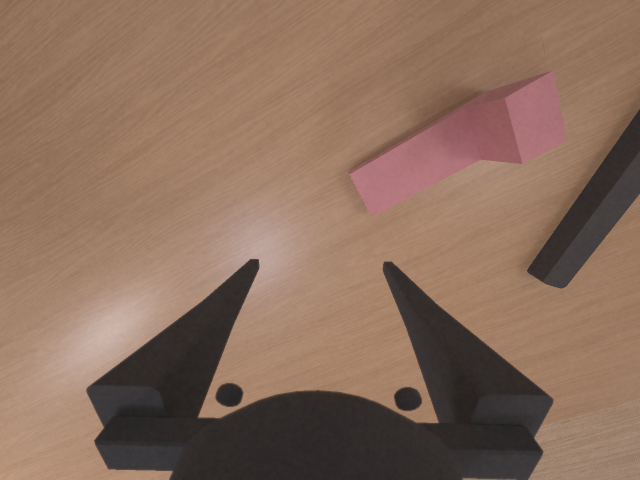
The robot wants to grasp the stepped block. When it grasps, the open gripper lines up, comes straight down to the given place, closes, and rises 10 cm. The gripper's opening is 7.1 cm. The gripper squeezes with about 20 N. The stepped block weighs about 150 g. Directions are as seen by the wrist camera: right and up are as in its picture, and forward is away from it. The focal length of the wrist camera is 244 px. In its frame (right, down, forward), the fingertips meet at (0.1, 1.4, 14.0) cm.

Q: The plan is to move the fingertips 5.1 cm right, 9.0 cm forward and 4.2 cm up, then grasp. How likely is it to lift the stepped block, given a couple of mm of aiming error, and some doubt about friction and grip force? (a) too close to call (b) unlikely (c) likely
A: b
